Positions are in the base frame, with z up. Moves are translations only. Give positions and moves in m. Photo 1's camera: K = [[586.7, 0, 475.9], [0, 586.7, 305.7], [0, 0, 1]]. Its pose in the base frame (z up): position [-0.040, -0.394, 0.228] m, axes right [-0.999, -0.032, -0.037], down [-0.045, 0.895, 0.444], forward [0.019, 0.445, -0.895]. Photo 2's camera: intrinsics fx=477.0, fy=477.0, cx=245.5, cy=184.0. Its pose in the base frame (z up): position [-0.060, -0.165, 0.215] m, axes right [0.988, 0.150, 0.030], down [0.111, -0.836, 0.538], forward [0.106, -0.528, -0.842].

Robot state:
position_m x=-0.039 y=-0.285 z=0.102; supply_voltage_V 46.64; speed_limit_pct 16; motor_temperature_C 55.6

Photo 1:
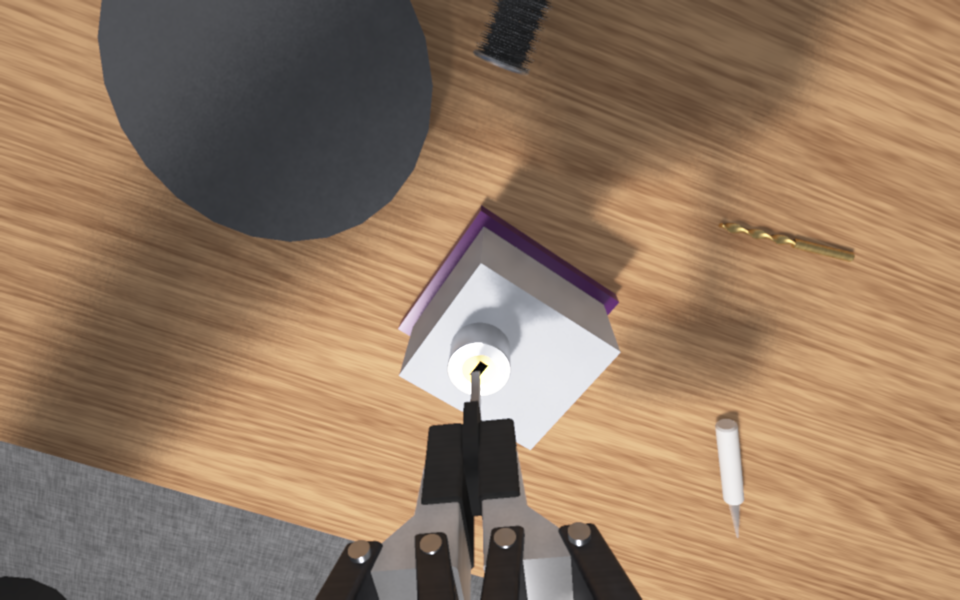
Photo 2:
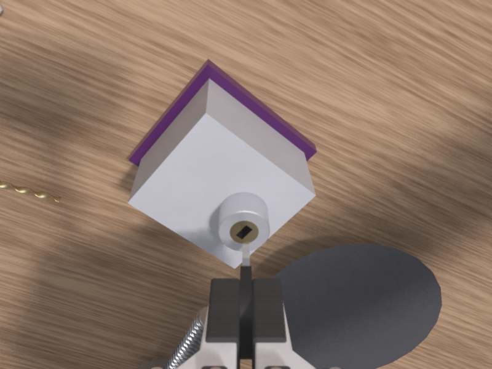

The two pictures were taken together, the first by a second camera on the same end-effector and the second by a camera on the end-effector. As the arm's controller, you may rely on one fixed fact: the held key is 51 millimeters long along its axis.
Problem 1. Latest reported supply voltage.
46.64 V

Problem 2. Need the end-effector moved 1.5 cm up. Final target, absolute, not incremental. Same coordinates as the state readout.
x=-0.039 y=-0.285 z=0.117
